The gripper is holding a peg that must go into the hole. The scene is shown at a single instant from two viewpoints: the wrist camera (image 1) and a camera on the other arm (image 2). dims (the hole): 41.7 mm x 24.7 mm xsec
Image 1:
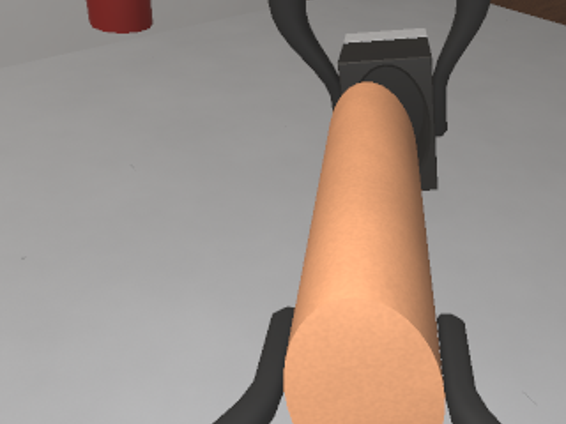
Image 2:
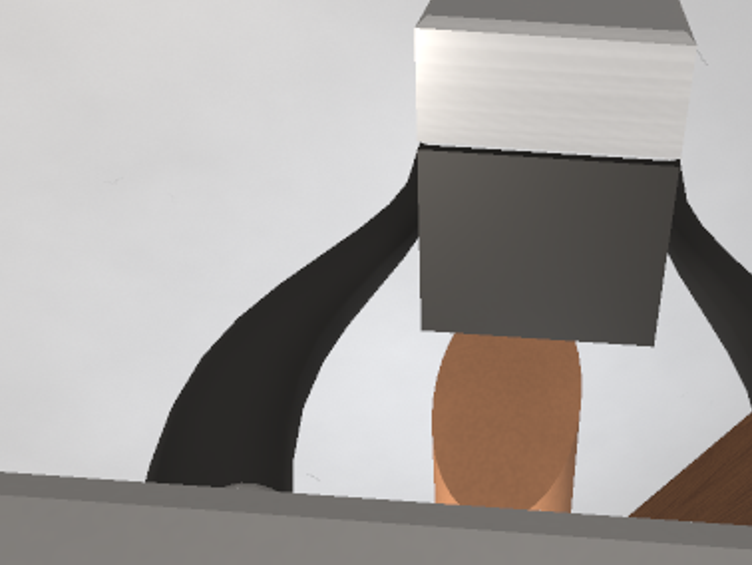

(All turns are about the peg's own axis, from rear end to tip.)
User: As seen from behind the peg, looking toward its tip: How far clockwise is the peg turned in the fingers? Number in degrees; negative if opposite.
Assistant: -9
